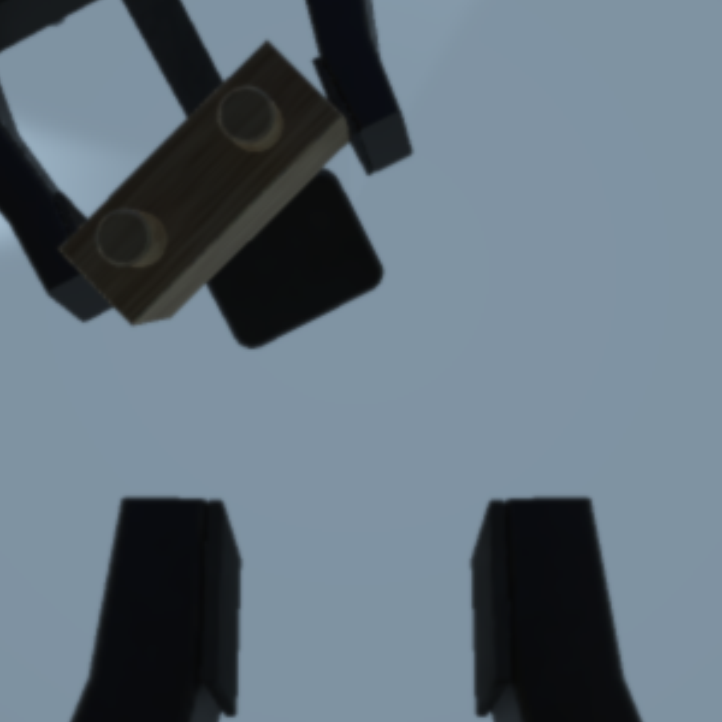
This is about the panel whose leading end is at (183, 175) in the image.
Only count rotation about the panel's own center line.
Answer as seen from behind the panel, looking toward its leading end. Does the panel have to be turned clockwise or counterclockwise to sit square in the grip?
counterclockwise
